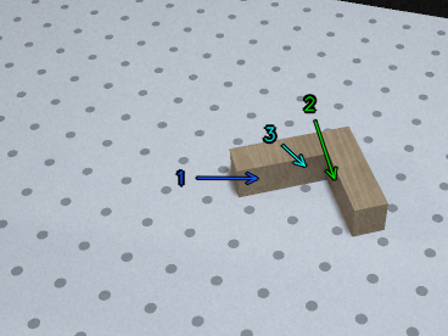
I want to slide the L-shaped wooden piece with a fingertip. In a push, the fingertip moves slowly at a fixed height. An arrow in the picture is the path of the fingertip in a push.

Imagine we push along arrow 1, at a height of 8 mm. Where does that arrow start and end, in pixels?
From (197, 177) to (256, 178)

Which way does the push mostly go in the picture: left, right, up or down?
right

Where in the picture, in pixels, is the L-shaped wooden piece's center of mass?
(317, 172)

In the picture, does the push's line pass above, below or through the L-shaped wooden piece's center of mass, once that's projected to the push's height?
Through it

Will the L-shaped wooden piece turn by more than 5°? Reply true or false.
false
